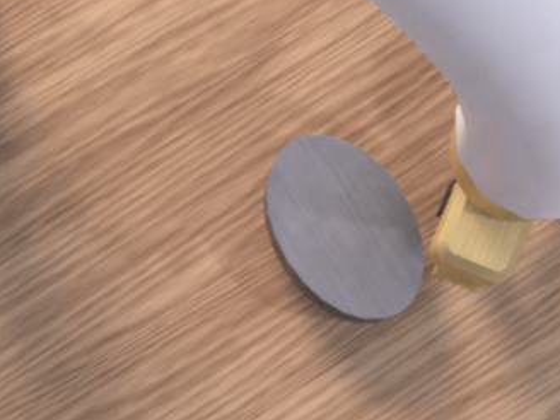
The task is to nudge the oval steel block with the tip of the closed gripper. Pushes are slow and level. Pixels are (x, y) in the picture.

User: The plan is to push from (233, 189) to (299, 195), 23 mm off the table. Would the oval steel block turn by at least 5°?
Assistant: Yes.
